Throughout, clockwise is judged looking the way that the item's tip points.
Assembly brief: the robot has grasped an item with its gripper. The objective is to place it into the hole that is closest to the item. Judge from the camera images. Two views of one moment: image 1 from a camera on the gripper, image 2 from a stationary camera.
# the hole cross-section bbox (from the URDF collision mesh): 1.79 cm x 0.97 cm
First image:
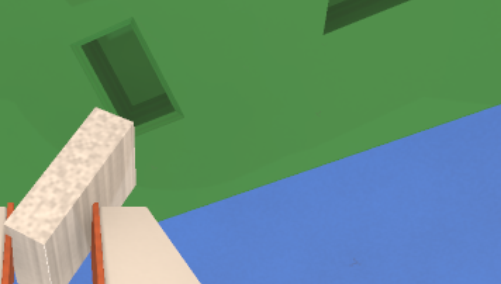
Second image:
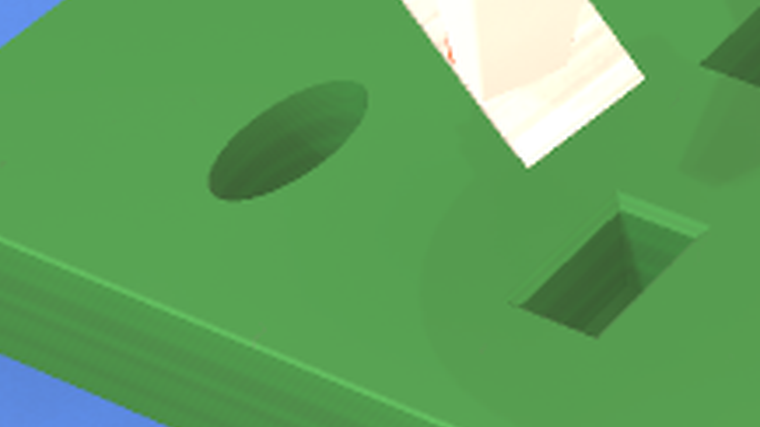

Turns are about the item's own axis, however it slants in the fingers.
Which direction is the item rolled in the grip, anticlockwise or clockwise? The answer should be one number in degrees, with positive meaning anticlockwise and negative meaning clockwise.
6
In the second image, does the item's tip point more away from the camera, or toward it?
Away
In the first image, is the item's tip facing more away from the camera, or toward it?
Away
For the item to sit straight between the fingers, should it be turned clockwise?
Yes
